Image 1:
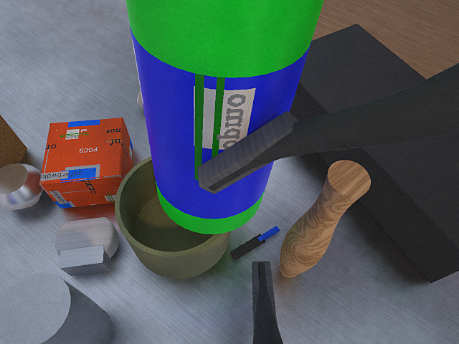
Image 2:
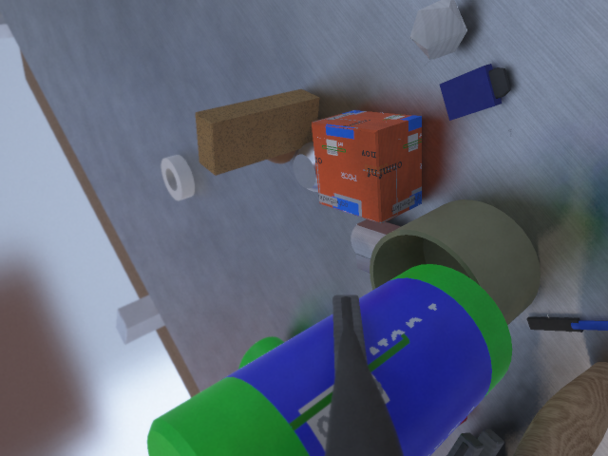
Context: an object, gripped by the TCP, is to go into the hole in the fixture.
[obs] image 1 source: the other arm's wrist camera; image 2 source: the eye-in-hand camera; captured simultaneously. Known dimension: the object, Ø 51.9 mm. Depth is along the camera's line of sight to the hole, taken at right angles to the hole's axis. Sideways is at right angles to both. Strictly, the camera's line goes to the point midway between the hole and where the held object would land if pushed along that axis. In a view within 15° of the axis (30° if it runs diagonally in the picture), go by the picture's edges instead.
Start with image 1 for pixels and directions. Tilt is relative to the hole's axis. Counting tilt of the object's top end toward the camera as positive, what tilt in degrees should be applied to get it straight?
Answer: 4°
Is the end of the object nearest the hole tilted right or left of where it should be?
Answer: left
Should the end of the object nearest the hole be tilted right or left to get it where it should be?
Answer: right
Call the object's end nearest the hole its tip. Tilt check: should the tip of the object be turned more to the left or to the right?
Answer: right
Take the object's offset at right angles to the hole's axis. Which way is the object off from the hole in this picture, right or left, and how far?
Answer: Right, 18.4 mm
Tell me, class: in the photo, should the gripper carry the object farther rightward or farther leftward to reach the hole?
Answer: It should carry it farther leftward.
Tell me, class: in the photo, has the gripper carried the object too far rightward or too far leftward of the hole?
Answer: It has carried it too far rightward.
